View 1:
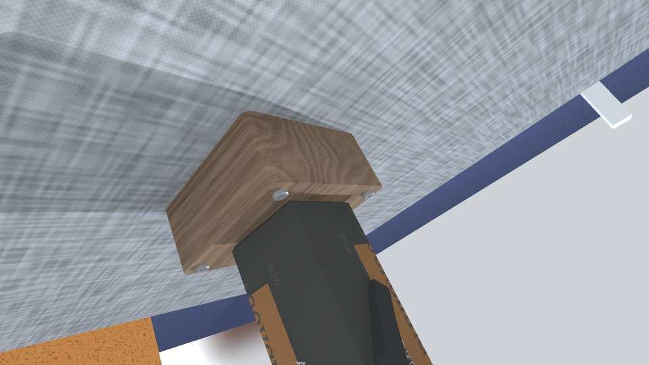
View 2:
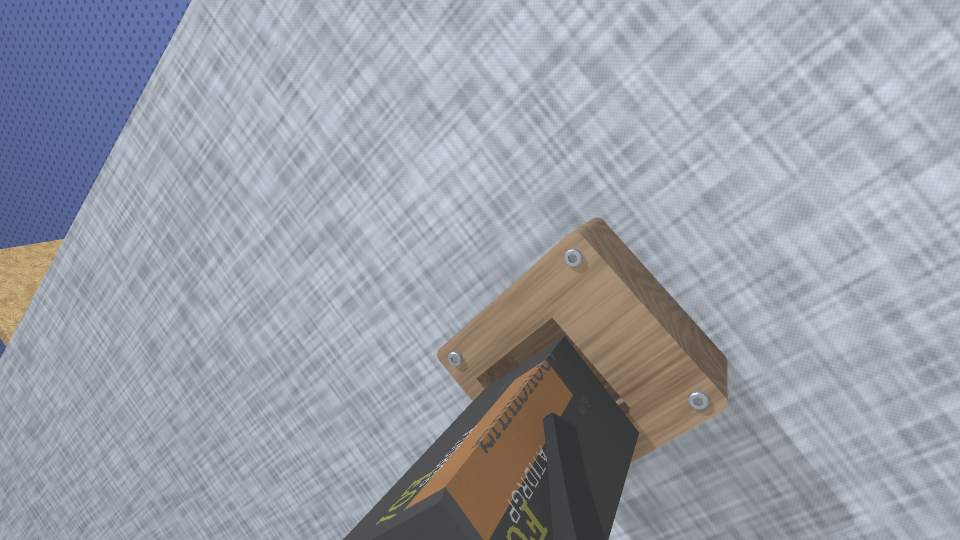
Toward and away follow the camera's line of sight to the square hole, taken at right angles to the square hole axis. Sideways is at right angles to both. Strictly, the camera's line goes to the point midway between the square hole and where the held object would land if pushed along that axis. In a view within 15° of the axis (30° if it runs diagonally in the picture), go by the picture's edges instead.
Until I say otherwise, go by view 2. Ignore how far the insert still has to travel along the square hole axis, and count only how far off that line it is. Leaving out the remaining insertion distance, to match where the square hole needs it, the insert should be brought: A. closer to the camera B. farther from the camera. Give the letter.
A
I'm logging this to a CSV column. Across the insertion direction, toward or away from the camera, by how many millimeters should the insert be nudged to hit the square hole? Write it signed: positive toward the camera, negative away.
1.4
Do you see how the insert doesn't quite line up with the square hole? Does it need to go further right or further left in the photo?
It needs to go further left.
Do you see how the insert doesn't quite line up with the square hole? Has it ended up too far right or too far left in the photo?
It's ended up too far right.
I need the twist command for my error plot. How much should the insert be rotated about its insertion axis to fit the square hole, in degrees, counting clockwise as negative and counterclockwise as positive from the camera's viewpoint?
3°
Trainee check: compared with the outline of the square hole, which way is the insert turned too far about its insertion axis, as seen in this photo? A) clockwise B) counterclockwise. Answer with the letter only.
A
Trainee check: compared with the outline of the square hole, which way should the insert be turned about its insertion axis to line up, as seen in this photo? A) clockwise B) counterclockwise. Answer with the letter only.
B
